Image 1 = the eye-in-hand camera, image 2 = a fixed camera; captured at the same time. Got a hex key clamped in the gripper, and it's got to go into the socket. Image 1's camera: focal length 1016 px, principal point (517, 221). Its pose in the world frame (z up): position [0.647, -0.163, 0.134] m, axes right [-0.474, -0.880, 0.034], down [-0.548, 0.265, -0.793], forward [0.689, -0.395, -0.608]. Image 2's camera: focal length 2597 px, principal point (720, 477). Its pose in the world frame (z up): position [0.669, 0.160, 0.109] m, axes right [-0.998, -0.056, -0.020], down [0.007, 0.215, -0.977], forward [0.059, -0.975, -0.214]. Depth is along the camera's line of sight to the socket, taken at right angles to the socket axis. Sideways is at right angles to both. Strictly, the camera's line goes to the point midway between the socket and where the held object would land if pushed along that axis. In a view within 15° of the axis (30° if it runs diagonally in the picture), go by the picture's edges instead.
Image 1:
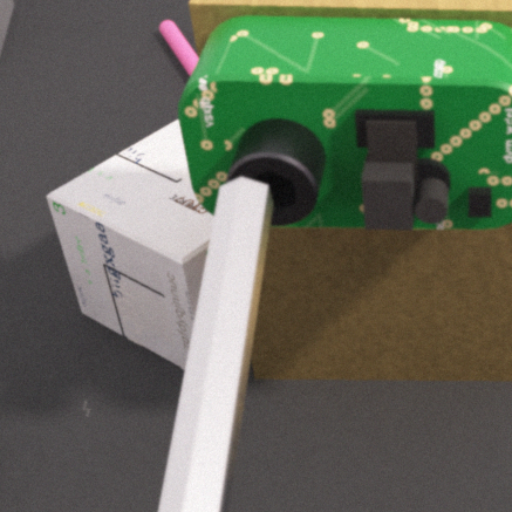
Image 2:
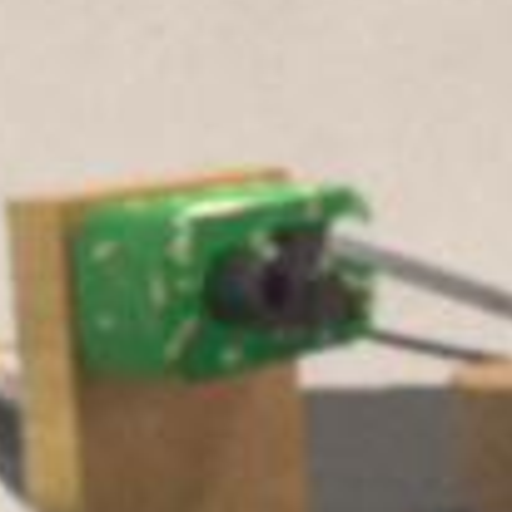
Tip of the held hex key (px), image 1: (247, 192)
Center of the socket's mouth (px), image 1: (271, 192)
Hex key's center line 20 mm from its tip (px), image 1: (221, 349)
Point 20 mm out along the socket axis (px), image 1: (239, 301)
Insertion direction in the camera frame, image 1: [-0.02, -0.61, 0.79]
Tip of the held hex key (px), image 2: (337, 235)
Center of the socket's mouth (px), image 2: (275, 289)
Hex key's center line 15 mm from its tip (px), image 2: (428, 267)
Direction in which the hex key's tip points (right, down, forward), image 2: [-0.85, -0.32, 0.41]
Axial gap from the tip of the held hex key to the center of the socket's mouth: 11.0 mm
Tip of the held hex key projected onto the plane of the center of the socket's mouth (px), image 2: (273, 232)
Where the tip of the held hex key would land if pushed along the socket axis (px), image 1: (265, 137)
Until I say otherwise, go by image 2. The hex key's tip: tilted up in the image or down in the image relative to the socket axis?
Up
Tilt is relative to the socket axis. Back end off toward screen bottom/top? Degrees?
Toward screen bottom, 14°
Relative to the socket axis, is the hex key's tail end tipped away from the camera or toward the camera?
Away
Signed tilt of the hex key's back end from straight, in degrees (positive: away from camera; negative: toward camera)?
+4°
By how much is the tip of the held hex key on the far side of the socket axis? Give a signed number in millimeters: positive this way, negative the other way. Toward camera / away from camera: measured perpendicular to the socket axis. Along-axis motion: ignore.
-1.2
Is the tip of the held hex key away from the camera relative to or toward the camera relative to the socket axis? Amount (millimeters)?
1.2 mm toward
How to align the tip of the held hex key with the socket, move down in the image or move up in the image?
Down
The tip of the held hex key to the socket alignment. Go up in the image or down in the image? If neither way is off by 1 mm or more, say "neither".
Down
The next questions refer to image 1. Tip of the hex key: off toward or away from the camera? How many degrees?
Toward, 13°
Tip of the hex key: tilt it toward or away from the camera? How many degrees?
Away, 13°
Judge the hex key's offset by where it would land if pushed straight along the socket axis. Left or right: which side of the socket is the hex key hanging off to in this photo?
left
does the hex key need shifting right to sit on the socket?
yes
